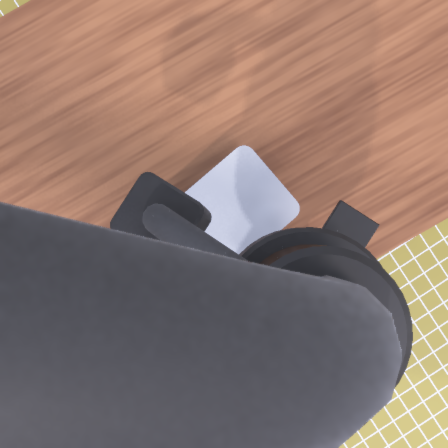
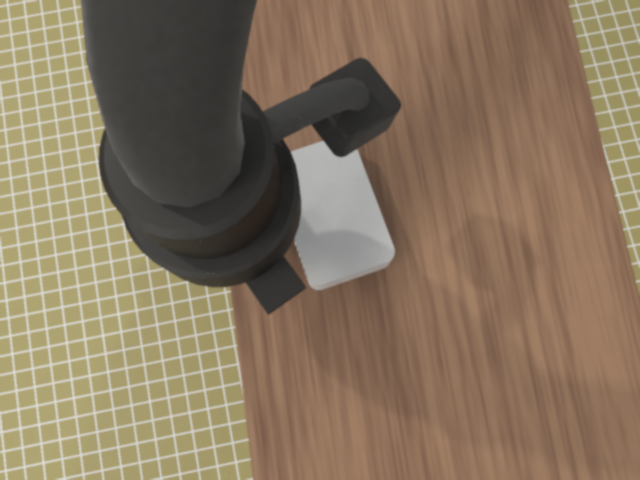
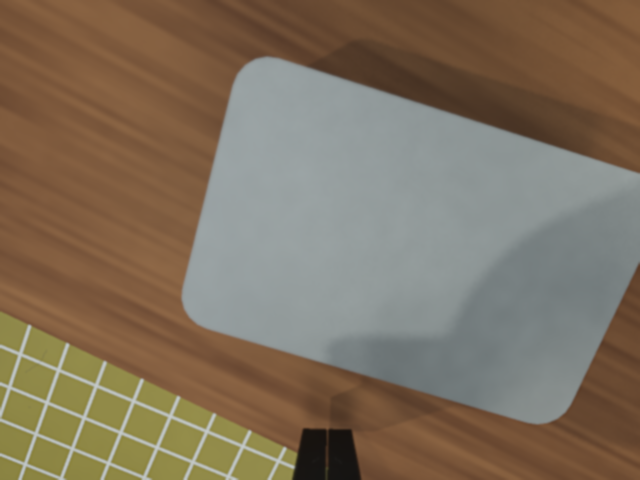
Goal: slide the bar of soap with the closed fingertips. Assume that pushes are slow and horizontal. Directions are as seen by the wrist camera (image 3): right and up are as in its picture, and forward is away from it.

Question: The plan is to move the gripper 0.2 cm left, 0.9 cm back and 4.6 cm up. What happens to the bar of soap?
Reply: It slides, and turns clockwise by about 15° (seen from above).

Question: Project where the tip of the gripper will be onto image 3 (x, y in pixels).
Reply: [320, 281]

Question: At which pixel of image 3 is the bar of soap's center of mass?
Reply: [402, 242]

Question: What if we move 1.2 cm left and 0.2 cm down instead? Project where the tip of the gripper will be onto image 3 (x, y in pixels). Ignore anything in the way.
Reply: [281, 453]
